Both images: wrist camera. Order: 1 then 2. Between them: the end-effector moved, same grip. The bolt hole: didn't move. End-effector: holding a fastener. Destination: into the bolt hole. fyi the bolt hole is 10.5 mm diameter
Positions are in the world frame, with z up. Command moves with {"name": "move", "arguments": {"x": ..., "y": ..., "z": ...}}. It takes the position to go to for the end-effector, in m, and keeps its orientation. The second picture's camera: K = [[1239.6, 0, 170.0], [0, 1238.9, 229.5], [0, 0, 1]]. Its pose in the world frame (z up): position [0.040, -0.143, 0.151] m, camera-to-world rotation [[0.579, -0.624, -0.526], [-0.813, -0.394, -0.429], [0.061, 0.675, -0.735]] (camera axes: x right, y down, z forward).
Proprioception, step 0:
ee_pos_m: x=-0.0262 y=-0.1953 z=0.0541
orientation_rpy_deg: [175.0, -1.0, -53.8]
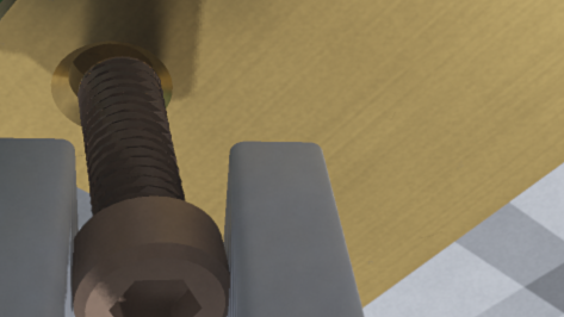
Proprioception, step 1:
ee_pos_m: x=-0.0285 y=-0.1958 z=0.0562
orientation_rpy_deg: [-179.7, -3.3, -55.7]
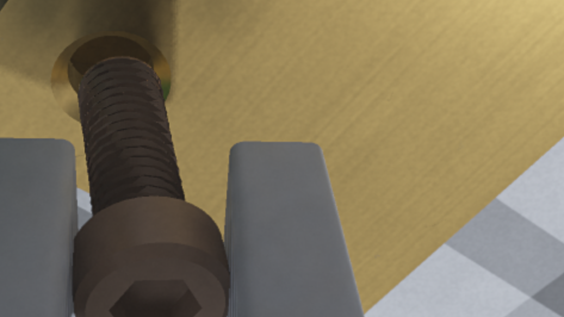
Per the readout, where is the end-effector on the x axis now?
-0.0285
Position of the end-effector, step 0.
x=-0.0262 y=-0.1953 z=0.0541
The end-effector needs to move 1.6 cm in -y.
{"name": "move", "arguments": {"x": -0.0285, "y": -0.2118, "z": 0.0562}}
